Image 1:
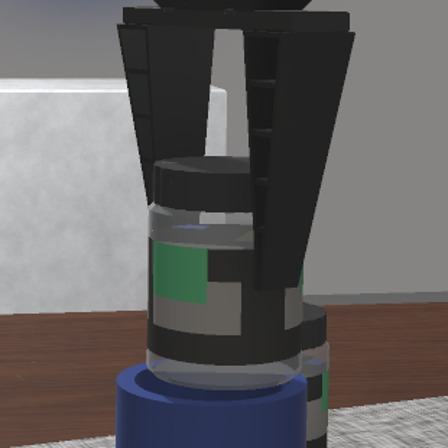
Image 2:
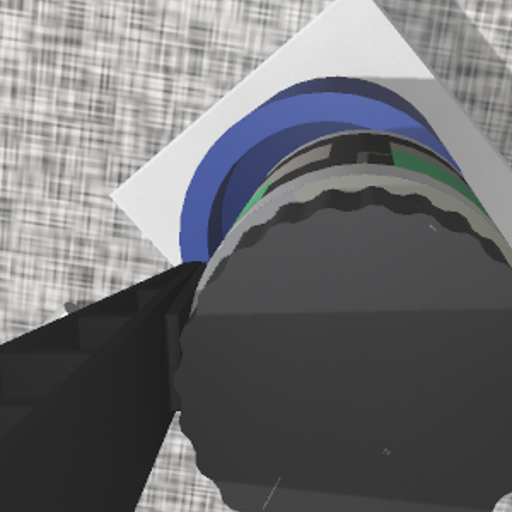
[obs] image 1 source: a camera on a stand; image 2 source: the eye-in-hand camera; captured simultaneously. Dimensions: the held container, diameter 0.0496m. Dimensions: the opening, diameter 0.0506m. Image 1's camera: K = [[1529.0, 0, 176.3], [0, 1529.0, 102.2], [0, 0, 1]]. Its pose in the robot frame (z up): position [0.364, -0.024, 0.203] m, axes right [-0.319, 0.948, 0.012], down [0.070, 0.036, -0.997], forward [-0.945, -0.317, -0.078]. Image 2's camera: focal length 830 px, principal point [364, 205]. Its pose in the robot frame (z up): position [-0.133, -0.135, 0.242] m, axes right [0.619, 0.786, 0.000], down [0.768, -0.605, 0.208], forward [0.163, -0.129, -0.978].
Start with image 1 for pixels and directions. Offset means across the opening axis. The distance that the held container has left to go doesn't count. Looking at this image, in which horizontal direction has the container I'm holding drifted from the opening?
To the right.

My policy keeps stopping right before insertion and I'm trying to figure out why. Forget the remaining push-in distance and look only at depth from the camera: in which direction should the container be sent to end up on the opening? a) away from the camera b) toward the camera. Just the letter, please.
a

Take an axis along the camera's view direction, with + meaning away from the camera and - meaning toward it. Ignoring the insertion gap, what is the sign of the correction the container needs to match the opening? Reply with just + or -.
+
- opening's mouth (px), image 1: [211, 379]
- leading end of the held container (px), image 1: [223, 371]
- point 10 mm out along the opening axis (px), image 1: [212, 349]
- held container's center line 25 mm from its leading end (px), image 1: [225, 294]
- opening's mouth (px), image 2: [328, 242]
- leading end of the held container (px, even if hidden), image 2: [364, 250]
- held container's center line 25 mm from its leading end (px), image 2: [364, 287]
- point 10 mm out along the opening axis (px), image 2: [326, 255]
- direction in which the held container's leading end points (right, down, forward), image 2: [0.00, -0.21, 0.98]
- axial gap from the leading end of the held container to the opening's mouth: 4.4 mm
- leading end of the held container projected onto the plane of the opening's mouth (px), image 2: [364, 244]
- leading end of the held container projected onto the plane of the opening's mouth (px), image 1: [223, 385]
